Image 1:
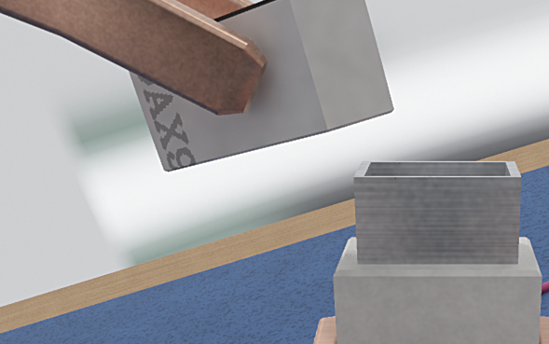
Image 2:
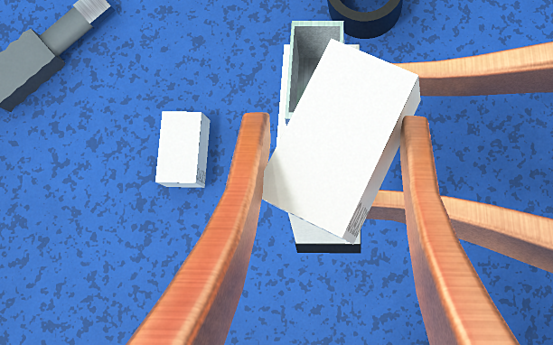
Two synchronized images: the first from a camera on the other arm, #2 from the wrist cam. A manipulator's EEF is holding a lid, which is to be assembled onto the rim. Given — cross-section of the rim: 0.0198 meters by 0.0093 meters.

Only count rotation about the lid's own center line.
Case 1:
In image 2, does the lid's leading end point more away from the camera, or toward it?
Away
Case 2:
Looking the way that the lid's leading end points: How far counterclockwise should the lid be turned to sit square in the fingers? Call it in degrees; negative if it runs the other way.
24.7
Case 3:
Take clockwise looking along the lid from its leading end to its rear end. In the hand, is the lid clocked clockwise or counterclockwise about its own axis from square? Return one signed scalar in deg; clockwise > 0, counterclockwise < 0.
-24.7
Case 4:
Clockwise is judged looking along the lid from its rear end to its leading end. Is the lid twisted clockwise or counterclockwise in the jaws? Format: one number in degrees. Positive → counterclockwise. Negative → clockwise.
-24.7
